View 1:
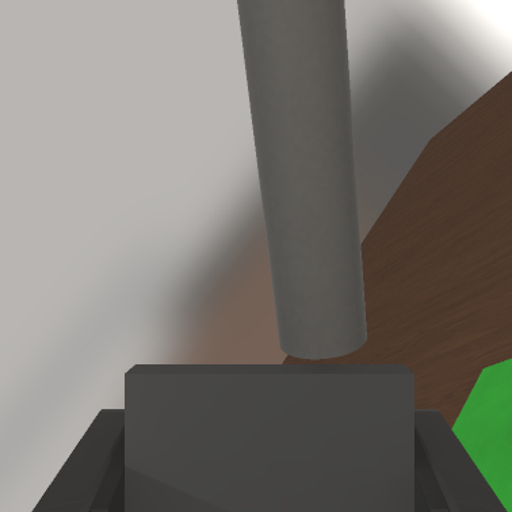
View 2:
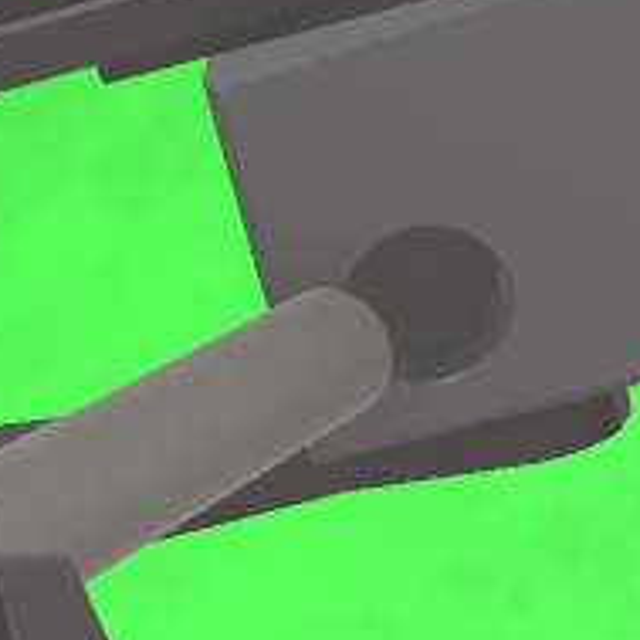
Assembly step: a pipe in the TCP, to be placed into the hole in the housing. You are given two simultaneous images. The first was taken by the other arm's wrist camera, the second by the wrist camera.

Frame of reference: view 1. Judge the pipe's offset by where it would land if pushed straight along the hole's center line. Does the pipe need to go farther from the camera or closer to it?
Farther from the camera, by 7.7 mm.
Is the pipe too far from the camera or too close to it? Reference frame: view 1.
Too close to the camera, by 7.7 mm.
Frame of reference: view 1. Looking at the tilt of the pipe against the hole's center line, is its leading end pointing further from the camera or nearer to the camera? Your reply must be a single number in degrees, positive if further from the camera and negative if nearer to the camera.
27.1
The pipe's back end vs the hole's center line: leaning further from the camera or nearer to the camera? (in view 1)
nearer
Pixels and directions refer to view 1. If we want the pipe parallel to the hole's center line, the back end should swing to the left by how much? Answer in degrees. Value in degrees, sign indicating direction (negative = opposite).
-5.2
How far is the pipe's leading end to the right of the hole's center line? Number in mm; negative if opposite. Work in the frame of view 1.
1.2
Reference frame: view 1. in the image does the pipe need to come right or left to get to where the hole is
left
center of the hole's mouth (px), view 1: (313, 365)
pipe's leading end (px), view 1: (323, 339)
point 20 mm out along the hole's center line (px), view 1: (313, 210)
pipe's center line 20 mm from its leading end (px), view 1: (307, 171)
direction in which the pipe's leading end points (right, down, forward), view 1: [0.12, 0.88, 0.46]
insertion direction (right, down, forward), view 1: [0.00, 1.00, 0.02]
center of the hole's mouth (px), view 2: (426, 306)
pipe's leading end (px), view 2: (330, 353)
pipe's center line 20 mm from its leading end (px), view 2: (198, 427)
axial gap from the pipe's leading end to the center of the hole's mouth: 3.0 mm
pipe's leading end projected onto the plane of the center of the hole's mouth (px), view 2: (329, 342)
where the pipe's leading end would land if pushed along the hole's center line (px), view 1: (323, 364)
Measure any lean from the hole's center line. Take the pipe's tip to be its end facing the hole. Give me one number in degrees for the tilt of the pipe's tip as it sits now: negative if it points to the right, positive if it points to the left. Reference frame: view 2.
-27.4°
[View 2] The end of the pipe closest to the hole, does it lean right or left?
It leans right.
